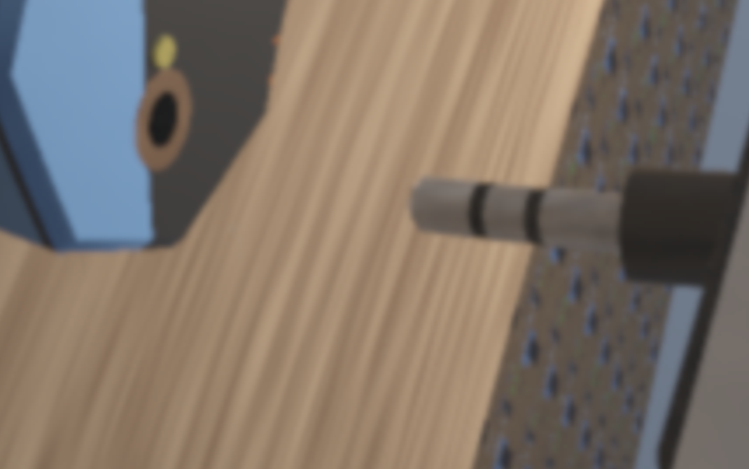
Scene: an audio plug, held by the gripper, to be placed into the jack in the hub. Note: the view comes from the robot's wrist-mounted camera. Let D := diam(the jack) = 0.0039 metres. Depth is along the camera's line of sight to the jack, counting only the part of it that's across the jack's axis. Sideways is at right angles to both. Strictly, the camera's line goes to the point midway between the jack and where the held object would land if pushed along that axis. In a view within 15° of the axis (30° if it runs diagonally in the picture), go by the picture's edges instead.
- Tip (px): [417, 202]
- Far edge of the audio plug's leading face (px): [426, 204]
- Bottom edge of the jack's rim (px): [156, 148]
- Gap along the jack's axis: 18.0 mm
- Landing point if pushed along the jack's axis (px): [167, 135]
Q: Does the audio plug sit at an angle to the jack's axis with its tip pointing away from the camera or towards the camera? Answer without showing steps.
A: Away
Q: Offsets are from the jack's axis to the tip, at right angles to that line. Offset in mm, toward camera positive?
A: -1.0 mm
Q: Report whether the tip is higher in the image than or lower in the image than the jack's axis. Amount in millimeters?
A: Lower, 0.9 mm
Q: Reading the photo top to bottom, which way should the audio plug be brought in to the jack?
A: Toward the top
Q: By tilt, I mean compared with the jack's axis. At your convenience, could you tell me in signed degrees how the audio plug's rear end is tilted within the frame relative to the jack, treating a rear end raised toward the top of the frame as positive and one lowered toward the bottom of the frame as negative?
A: +6°
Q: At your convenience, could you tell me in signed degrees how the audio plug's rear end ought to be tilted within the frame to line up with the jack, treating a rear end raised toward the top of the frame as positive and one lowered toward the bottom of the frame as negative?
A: -6°
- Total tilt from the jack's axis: 9°
